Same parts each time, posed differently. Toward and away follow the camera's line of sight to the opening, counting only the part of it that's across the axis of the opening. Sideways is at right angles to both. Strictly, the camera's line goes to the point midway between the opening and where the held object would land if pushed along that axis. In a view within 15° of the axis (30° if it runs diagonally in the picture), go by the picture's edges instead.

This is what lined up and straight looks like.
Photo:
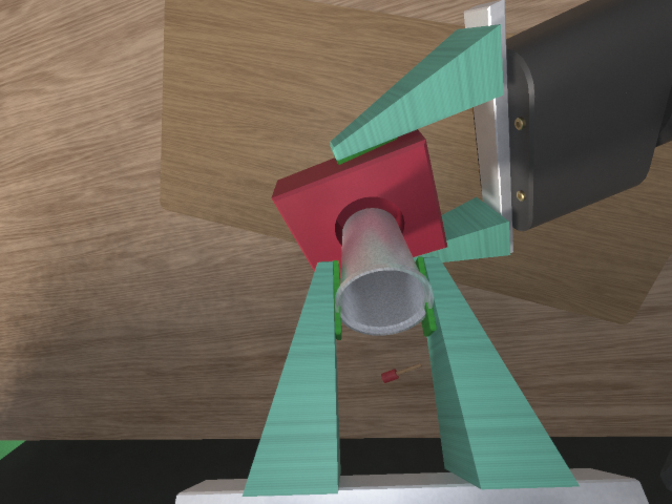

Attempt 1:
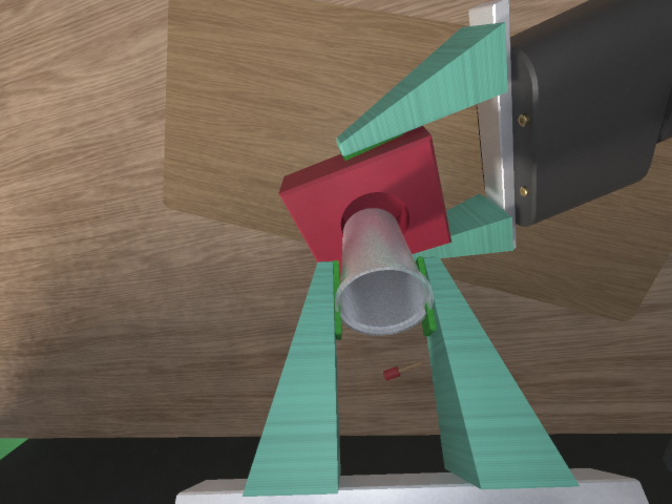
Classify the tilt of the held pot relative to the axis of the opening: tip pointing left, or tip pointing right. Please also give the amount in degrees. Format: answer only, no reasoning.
0°
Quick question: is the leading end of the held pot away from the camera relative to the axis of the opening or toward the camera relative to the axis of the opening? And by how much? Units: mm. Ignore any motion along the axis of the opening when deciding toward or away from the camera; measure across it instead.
0 mm
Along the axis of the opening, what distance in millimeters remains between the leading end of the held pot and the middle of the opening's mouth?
7 mm

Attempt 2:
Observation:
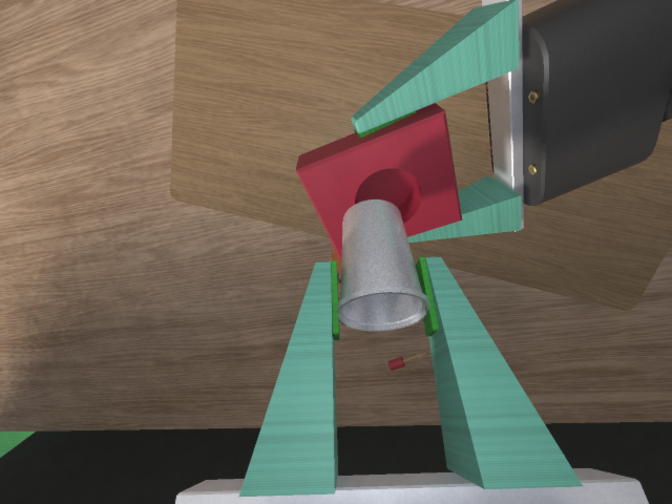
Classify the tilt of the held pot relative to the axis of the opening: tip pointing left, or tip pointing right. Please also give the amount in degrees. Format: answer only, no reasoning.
Right, 5°
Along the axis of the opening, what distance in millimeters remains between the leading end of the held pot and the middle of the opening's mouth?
17 mm

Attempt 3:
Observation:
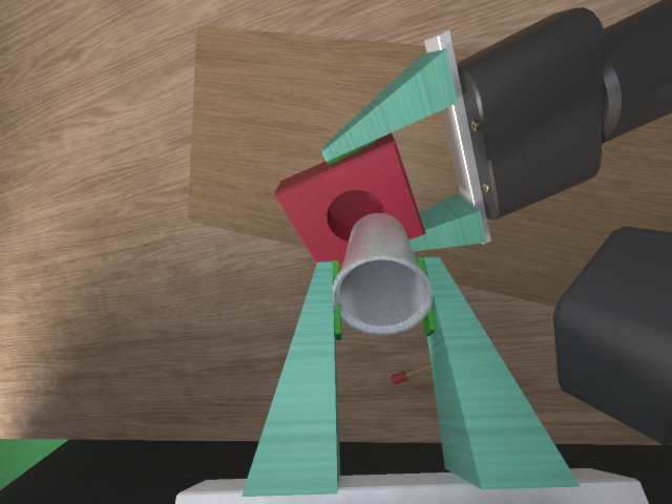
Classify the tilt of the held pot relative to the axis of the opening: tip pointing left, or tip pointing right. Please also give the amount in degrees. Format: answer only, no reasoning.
Right, 3°
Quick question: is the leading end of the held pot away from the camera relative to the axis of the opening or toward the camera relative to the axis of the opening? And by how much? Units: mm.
Toward, 3 mm
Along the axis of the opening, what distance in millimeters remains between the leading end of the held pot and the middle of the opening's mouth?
29 mm

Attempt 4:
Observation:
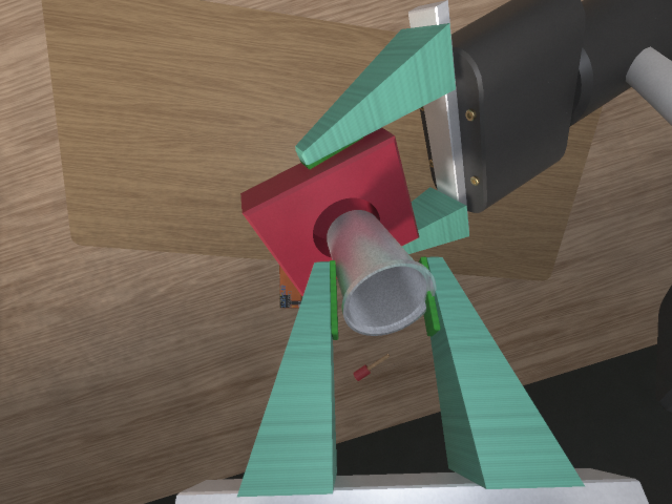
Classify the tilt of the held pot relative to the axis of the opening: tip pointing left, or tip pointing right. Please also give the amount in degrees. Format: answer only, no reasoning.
Right, 2°
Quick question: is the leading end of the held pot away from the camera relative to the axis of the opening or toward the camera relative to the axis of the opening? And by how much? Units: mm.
Away, 2 mm
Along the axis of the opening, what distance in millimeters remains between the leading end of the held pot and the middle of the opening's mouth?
2 mm
